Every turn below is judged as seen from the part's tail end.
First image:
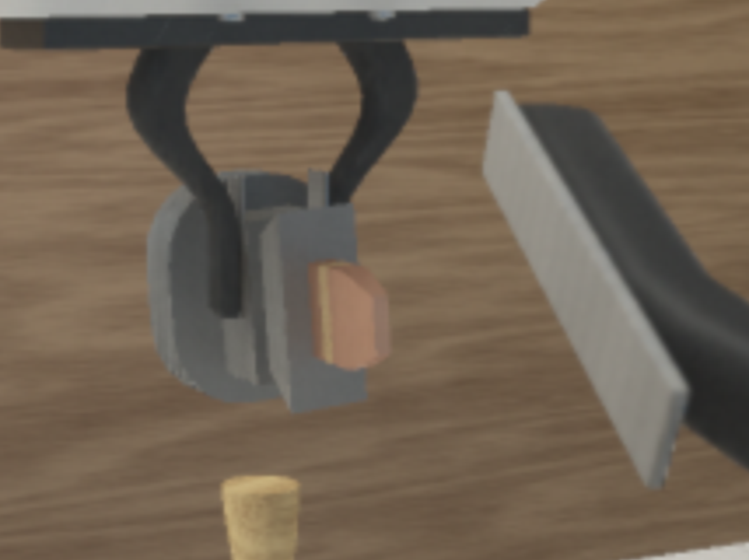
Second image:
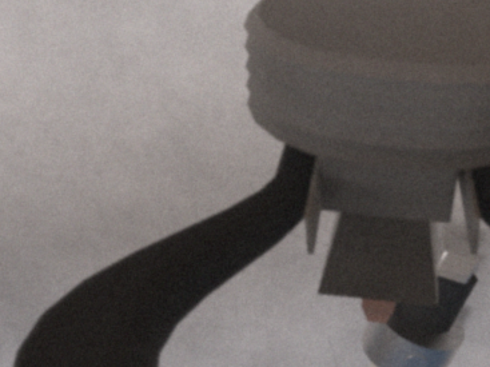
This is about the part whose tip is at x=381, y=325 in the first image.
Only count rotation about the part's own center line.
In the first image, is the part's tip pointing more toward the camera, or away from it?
Toward

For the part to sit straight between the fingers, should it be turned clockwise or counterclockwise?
Counterclockwise

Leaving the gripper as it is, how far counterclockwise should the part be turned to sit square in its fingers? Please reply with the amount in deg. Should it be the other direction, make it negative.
+4

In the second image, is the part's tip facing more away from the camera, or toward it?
Away
